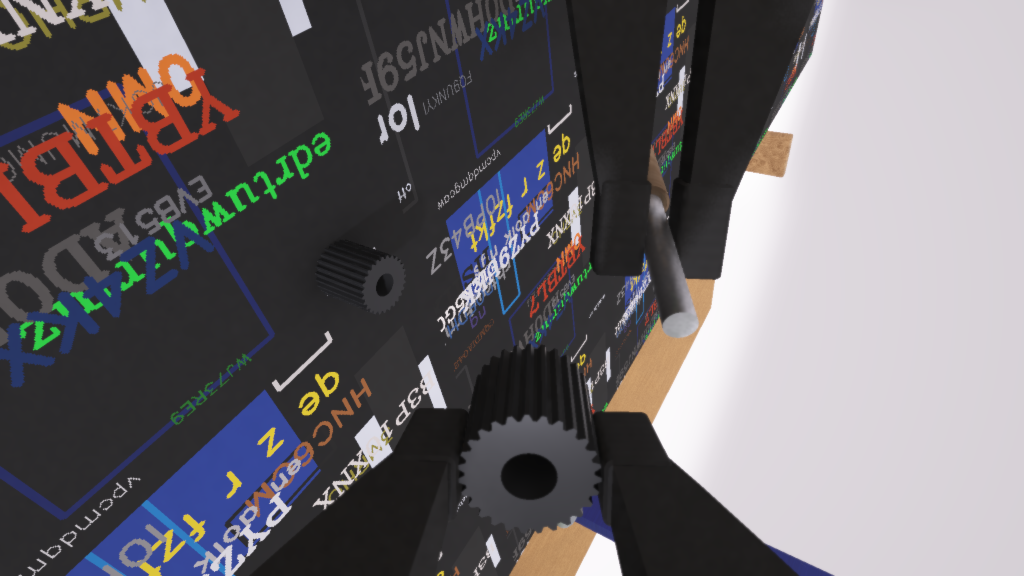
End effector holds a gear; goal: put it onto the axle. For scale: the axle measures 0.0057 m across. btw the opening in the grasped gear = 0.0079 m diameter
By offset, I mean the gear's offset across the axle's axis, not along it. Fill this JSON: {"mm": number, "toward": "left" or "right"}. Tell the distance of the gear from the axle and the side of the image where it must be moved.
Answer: {"mm": 26, "toward": "right"}
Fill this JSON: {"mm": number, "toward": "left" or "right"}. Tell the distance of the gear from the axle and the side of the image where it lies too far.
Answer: {"mm": 26, "toward": "left"}
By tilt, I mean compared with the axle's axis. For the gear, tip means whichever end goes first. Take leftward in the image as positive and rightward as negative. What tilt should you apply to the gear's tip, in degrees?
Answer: -3°
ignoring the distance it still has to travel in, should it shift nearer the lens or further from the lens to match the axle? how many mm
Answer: nearer the lens, 10 mm
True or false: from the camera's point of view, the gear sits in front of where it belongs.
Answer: False
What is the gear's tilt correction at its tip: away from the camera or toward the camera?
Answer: The tip needs 20° toward the camera.
